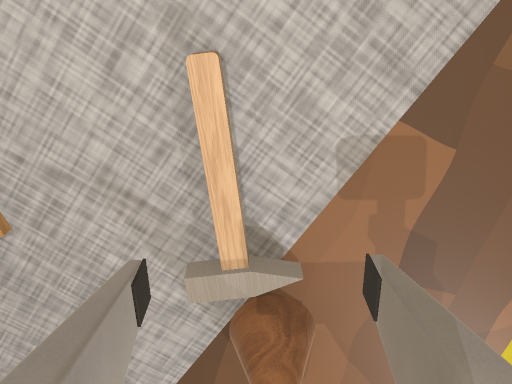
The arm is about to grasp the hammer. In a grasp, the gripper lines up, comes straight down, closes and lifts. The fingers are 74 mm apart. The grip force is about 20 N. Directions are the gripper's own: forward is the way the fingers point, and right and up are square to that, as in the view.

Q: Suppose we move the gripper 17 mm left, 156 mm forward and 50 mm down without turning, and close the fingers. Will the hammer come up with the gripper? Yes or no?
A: Yes

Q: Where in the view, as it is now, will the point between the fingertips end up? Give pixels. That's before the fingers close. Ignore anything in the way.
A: (231, 213)

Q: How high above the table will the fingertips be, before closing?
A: 12 mm
